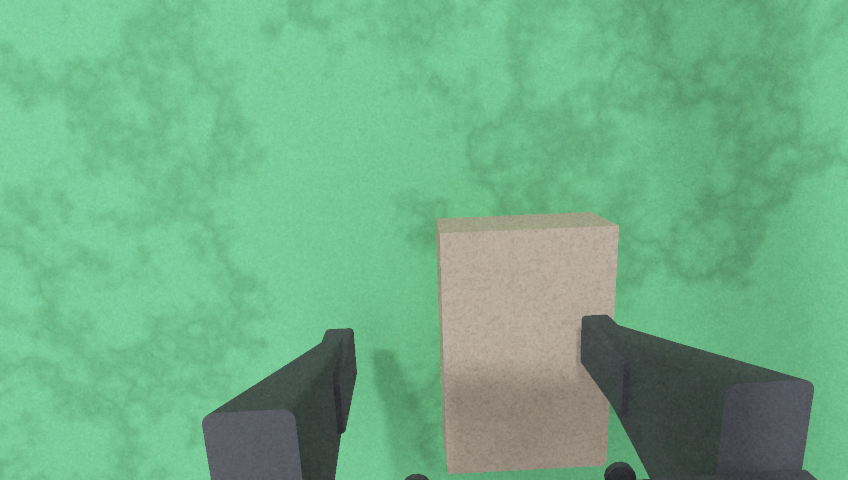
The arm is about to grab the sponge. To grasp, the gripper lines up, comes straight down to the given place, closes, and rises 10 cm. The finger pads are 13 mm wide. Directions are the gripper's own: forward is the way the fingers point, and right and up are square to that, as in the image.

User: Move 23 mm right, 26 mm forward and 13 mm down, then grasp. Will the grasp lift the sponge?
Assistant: Yes

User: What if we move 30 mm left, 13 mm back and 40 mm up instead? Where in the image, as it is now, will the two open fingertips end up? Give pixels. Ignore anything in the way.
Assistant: (224, 240) and (488, 227)

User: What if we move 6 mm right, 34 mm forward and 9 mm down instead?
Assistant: (381, 332) and (564, 322)
